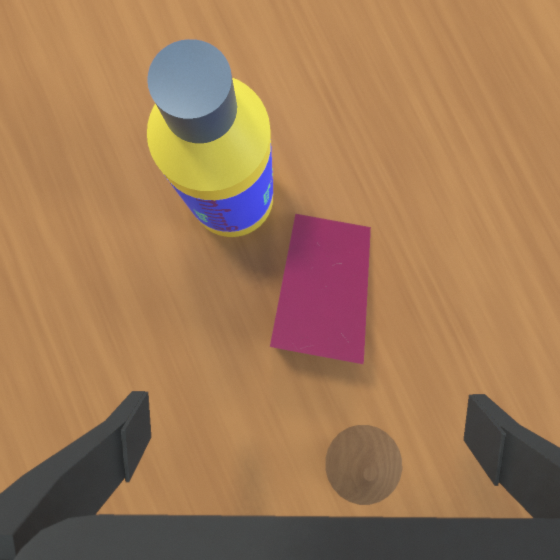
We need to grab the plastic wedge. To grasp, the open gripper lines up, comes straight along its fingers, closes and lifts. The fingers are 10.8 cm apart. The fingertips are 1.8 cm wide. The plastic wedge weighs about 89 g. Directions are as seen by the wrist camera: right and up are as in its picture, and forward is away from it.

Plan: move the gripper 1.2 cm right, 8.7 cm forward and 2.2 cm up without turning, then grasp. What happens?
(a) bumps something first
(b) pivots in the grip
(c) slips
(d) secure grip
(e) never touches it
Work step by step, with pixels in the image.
Open fingertips: (219, 324) and (418, 326)
Their height above the table: 2.9 cm
Way in: clear.
The fingers overlap it by 2.2 cm from their tips.
Width at the pads: 5.0 cm
Once gripped, the pads press on it about 5° from head-on.
Weight: about 89 g
Center of mass: (320, 302)
The pads can hold that.
Answer: d

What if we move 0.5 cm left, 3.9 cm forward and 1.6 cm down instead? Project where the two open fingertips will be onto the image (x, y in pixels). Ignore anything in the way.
(164, 423) and (414, 425)

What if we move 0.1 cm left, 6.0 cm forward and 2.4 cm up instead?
(185, 325) and (410, 327)

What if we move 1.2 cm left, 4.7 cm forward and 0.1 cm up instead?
(154, 379) and (394, 381)

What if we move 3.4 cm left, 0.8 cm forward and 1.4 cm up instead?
(62, 368) and (361, 371)
